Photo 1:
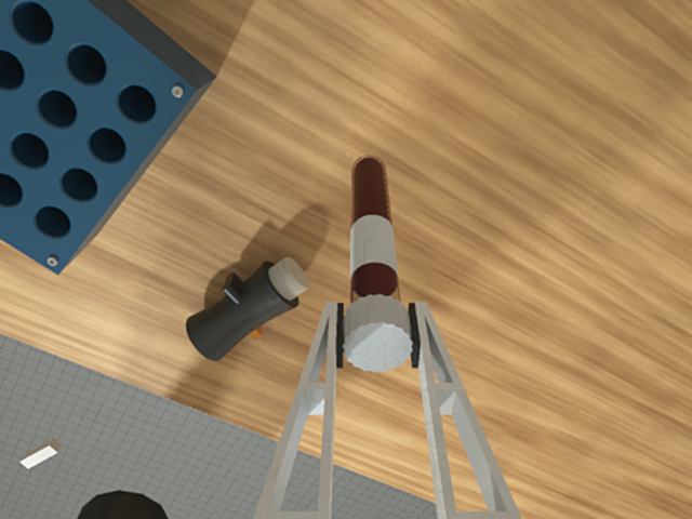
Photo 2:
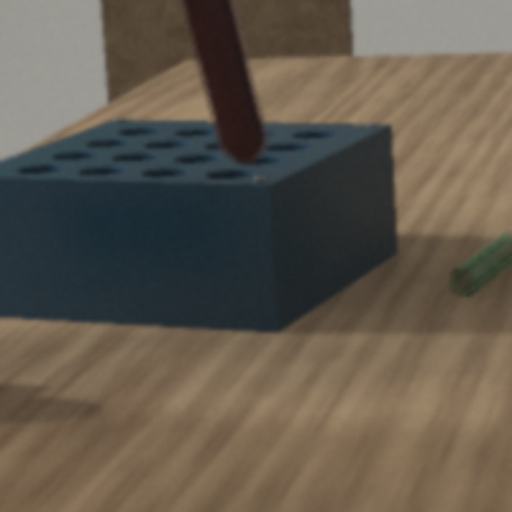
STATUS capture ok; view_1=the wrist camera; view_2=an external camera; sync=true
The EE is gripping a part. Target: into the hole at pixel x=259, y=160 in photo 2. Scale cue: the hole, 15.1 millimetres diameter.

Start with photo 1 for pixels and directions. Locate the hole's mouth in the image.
[86, 64]
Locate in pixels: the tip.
[368, 164]
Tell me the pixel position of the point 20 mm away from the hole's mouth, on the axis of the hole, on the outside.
[64, 70]
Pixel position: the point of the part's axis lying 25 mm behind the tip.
[370, 194]
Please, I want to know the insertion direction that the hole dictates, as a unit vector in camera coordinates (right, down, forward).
[-0.06, -0.43, 0.90]
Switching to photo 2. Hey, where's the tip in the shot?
[248, 161]
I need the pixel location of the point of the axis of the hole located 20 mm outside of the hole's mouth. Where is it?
[255, 100]
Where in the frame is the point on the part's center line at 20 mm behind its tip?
[230, 91]
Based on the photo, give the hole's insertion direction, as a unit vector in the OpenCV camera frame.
[0.05, 0.98, 0.18]
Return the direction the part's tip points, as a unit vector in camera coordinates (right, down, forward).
[0.23, 0.95, 0.19]
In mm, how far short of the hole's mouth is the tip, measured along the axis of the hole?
22.2 mm
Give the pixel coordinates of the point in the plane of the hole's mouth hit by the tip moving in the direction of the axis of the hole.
[253, 239]
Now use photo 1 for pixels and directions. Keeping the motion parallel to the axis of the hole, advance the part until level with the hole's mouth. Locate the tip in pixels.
[364, 151]
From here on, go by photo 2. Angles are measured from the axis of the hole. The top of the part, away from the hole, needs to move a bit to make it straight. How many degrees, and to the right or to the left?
11° to the right
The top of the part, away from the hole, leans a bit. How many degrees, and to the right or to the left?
11° to the left
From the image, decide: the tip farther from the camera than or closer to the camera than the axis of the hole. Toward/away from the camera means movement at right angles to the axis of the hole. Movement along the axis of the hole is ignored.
Closer
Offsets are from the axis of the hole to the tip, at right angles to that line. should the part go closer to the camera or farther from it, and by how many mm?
farther from the camera, 118.4 mm
